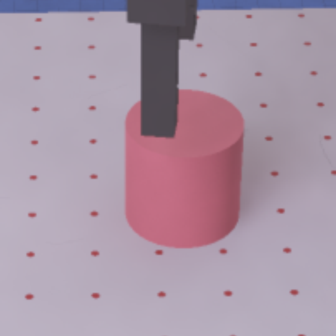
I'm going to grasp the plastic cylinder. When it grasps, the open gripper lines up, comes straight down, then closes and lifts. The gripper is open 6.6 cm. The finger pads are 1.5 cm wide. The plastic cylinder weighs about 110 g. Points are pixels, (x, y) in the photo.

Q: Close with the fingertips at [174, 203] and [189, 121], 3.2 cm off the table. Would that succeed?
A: Yes
